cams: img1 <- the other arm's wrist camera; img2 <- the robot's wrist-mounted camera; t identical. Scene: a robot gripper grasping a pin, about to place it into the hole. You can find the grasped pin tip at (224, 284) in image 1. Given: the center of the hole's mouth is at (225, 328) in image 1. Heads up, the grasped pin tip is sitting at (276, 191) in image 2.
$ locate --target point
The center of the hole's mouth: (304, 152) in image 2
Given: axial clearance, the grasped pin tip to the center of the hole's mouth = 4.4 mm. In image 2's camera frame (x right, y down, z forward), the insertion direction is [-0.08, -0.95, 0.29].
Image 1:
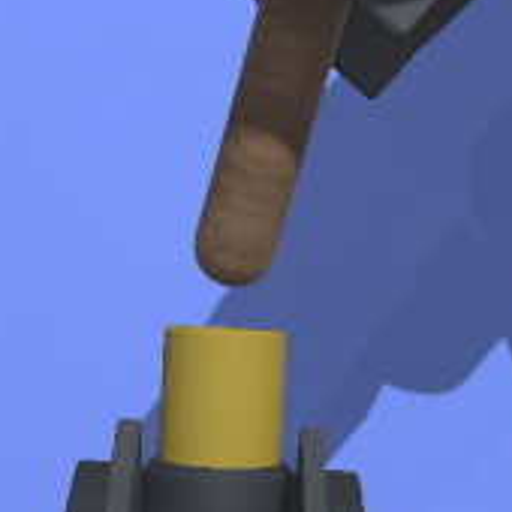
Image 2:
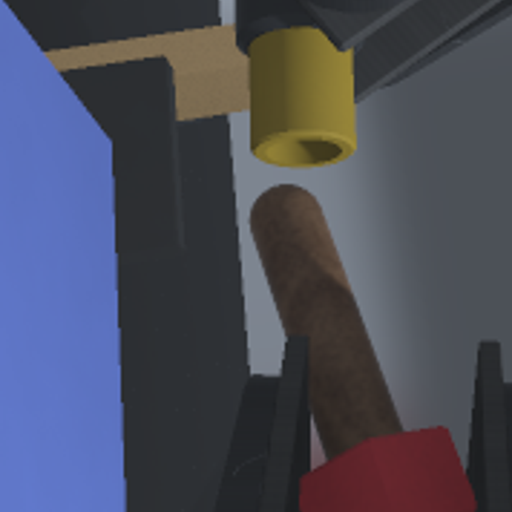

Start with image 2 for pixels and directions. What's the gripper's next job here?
Tilt the pin's rear end 15 degrees left and 14 degrees farther from the camera, pivoting on its tip. Shift the pin 3.2 mm right and 0.6 mm closer to the camera. Then guide it straight in.
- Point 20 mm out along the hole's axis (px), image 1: (236, 123)
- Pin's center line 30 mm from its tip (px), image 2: (361, 432)
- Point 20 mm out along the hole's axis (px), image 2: (309, 325)
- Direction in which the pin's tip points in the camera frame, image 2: [-0.37, -0.81, 0.45]
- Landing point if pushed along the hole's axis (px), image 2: (275, 154)
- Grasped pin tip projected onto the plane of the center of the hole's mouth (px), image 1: (221, 327)
